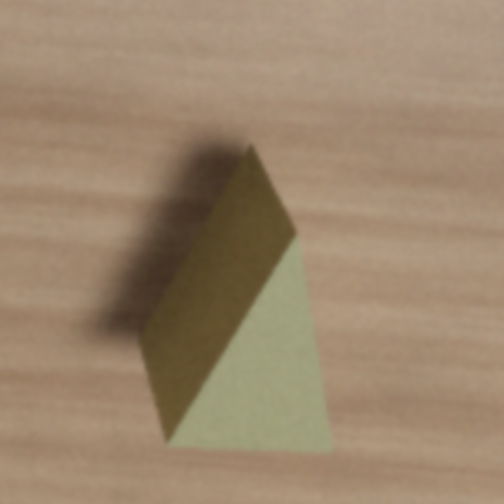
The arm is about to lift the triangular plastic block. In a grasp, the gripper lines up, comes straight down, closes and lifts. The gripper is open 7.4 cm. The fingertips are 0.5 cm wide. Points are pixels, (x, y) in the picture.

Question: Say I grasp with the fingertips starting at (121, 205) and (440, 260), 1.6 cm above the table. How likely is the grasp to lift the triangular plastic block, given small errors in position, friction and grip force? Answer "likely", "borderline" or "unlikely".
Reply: likely
